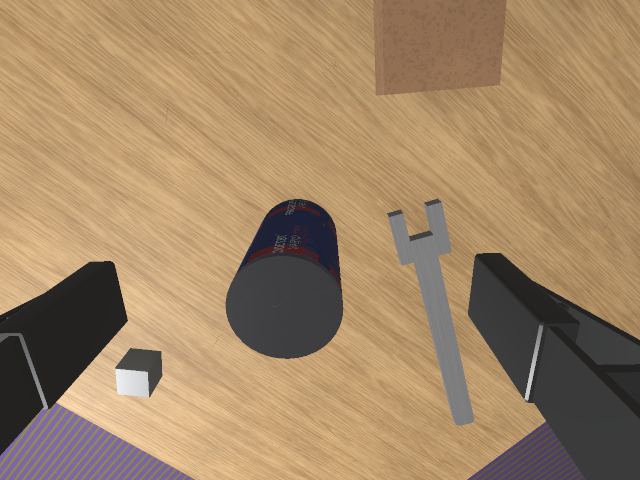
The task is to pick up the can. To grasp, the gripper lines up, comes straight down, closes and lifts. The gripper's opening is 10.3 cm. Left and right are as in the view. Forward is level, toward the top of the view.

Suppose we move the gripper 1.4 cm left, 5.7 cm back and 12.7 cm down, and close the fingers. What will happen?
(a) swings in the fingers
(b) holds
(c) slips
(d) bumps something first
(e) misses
b

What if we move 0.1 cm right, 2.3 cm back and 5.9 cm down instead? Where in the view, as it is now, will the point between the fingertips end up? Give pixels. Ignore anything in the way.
[306, 273]

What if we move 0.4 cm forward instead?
[294, 277]

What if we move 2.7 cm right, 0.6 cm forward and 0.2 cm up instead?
[388, 273]

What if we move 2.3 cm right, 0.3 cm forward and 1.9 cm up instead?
[381, 316]

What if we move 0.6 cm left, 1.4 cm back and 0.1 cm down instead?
[276, 328]

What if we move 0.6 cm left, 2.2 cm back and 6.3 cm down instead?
[292, 267]

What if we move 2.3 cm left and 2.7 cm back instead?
[225, 363]
